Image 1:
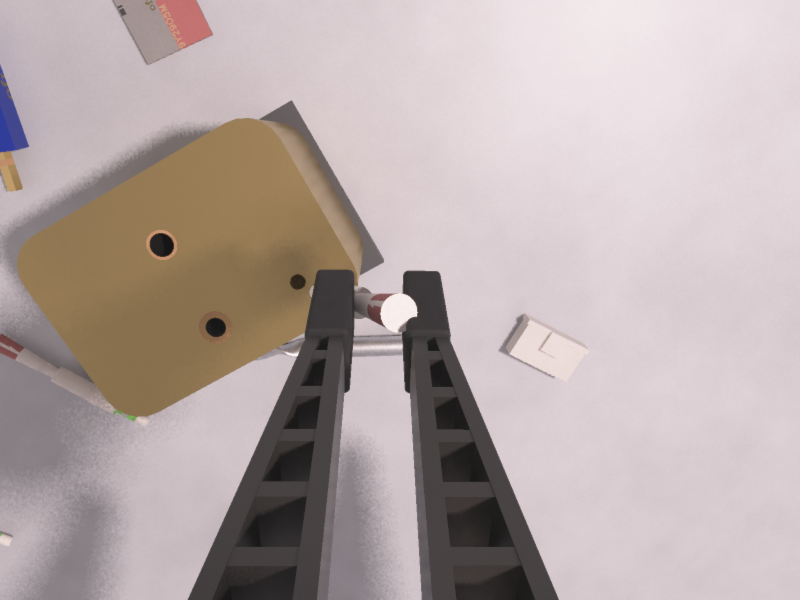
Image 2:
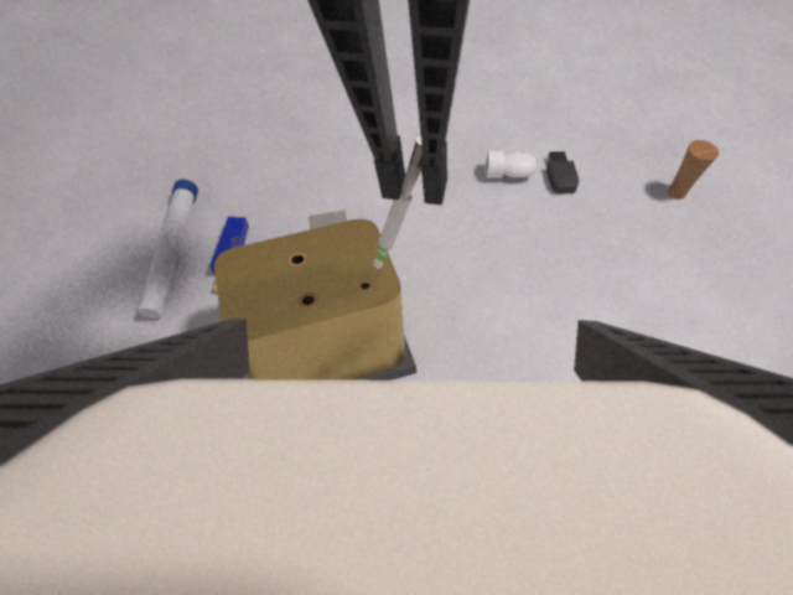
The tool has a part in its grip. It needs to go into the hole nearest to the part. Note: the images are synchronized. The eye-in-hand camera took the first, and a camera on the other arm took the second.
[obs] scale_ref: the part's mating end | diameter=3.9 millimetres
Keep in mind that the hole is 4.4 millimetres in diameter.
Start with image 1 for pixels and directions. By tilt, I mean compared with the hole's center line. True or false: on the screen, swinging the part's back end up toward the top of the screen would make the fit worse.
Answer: True
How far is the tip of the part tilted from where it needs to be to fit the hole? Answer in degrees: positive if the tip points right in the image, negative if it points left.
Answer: -18°
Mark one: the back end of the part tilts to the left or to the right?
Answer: right
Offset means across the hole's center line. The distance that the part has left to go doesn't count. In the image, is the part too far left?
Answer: No
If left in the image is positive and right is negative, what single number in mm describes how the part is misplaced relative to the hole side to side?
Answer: -6.8 mm
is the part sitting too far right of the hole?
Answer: yes
